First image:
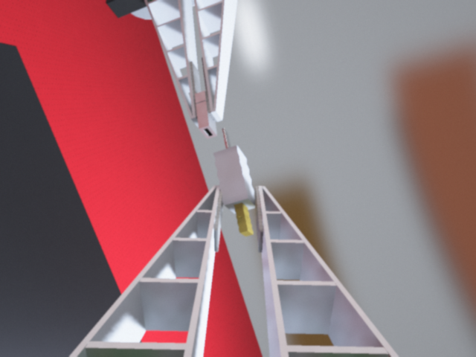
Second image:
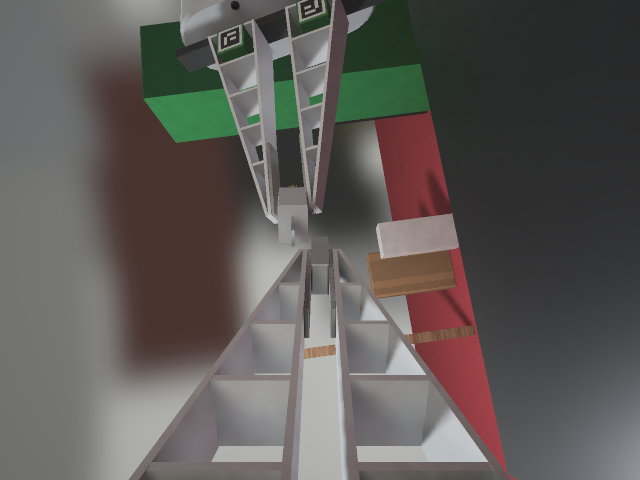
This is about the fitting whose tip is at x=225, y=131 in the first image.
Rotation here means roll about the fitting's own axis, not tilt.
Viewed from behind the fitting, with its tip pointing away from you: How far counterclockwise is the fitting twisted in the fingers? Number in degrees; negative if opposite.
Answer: 18
